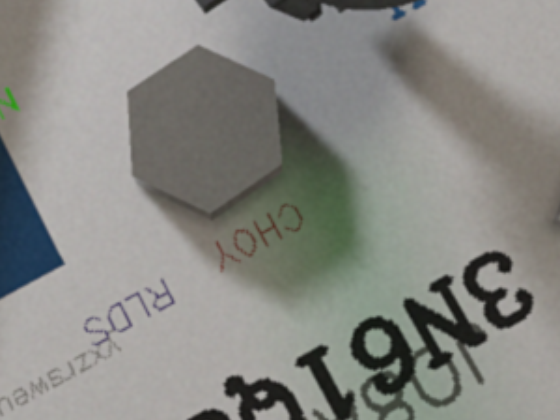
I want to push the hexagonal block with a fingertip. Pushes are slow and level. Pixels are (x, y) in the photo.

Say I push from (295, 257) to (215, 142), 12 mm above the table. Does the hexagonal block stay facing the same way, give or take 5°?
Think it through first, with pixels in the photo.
In the photo, it goes mostly up.
The center of mass is at (205, 132).
The push's line passes through the center of mass.
Pushing up, through the center of mass, slides it with almost no turn.
Answer: Yes.
